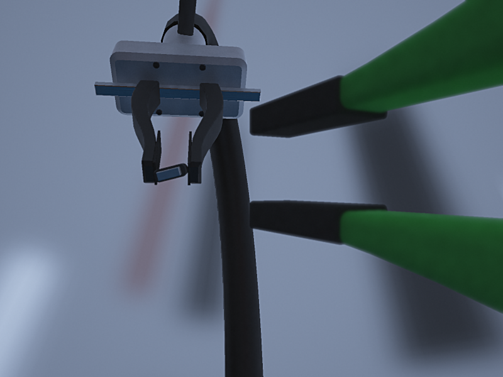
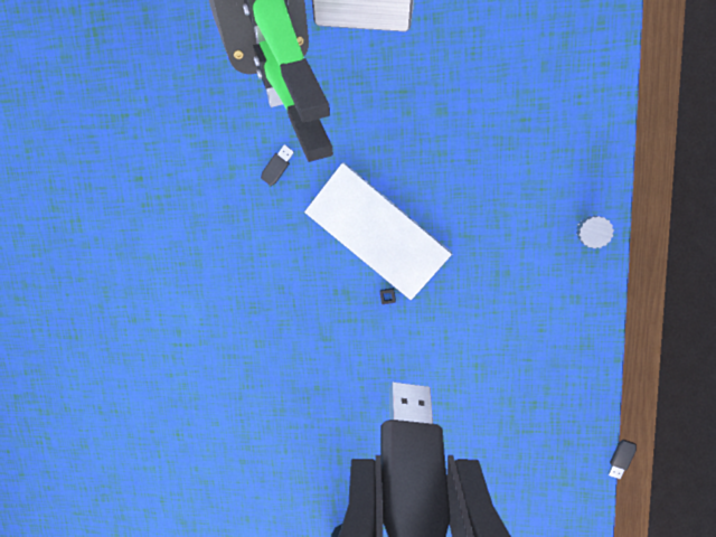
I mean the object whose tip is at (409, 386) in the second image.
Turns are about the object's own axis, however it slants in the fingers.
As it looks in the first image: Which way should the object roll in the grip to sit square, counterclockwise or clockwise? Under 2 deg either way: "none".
clockwise

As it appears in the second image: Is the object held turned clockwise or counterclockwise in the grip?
clockwise

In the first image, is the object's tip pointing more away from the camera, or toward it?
toward

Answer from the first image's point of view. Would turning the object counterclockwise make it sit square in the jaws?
no

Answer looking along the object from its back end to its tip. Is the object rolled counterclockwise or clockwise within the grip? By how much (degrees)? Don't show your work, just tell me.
15 deg clockwise
